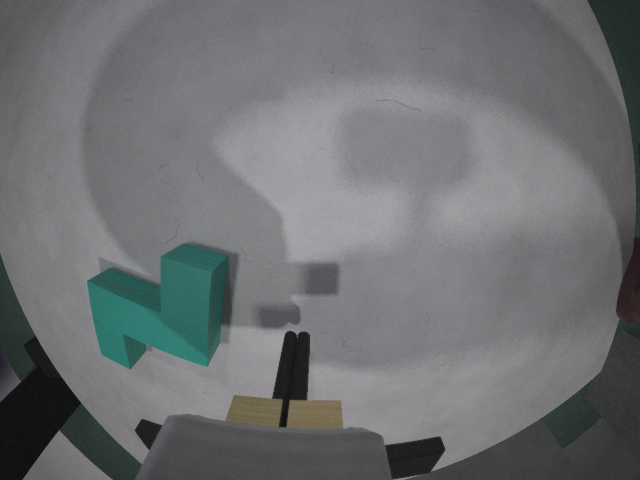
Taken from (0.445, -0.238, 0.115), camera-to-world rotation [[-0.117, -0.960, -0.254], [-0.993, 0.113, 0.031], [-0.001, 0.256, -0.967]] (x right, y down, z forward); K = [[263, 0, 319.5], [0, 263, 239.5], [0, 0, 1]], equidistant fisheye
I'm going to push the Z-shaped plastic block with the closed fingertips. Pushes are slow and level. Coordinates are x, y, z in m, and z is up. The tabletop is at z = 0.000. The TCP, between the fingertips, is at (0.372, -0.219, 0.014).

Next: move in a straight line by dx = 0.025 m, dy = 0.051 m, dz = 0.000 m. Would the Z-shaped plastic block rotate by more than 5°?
Yes

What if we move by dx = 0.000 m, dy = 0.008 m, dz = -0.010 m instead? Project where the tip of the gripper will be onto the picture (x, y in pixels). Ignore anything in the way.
(284, 328)

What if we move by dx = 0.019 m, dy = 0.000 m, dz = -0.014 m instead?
(293, 290)
